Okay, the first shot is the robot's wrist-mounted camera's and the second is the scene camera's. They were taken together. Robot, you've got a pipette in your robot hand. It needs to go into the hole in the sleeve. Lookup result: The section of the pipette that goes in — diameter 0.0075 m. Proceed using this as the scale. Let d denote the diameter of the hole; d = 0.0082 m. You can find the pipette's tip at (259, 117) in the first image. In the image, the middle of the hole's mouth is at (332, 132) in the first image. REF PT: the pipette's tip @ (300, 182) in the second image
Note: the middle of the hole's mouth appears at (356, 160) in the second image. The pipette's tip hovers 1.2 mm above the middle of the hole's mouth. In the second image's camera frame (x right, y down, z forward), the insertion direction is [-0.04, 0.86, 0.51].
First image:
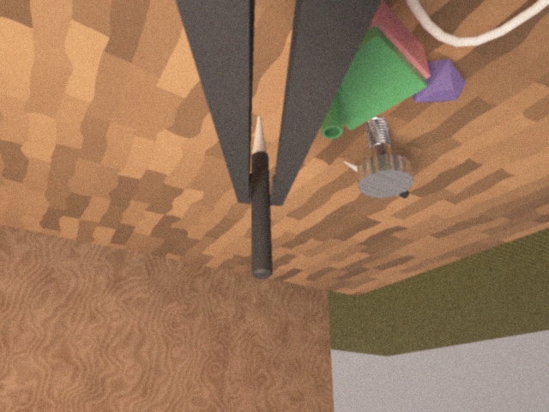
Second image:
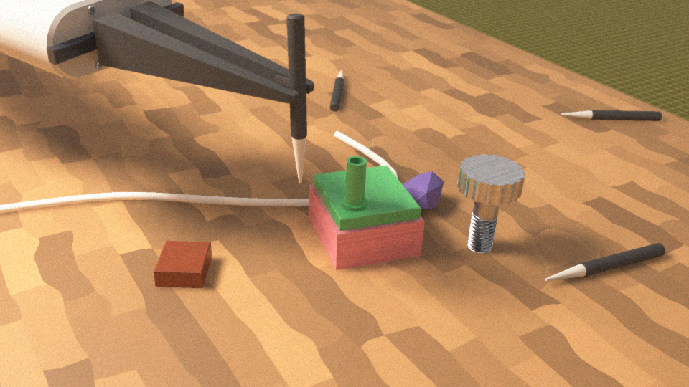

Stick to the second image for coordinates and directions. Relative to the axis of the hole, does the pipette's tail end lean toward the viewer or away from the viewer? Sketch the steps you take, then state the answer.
If it were straight, the pipette would be seen about 60° from end-on
It's seen about 64° from end-on
Its tail end leans 64 - 60 = 4° away from the viewer, so its leading end points toward the viewer
Answer: Away
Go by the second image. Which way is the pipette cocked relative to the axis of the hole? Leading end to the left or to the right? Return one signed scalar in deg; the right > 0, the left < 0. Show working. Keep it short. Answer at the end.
Leading end at (300, 182)
50 mm back along its center line: (297, 92)
If it were straight, that would be at (300, 95)
The difference has a component of 3.6 px to the left
At about 2.0 px/mm, that's 3.6 / 2.0 = 1.8 mm
Its tail end leans asin(1.8 / 50) = 2° that way, so its leading end points to the right
Answer: +2
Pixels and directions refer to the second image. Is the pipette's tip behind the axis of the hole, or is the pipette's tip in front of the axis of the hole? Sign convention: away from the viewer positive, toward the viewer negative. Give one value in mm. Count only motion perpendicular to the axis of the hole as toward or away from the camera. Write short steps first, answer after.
The second image: leading end at (300, 182), hole at (356, 160)
The first image: leading end at (259, 117), hole at (332, 132)
Let g be the gap along the axis, d the offset away from the second image's camera, and s the offset to the right in the second image
s ≈ -30.8 mm
In the second image it looks -13.1 mm out along the axis: 0.88 g + 0.47 d + 0.02 s = -13.1
In the first image it looks -37.1 mm across the axis (right is positive): 0.95 d + 0.31 s = -37.1
Solving: g = 1.3 mm, d = -29.0 mm
Answer: -29.0
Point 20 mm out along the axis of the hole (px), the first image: (334, 162)
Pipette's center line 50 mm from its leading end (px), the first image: (260, 196)
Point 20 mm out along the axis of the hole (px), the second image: (358, 129)
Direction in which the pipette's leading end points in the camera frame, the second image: [0.00, 0.89, 0.45]
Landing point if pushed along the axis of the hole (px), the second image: (300, 184)
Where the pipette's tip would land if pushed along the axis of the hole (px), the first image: (259, 115)
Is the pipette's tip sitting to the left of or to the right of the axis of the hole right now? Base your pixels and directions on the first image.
Left
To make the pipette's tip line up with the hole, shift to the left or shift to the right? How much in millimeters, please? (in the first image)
Right, 39.1 mm
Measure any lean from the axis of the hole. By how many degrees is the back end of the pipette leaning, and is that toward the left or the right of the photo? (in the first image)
3°, toward the right.
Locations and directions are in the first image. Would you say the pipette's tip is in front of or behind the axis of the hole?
In front
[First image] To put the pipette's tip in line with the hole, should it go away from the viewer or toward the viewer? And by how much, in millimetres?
Away, 15.9 mm
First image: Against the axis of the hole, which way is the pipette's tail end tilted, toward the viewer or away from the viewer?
Toward
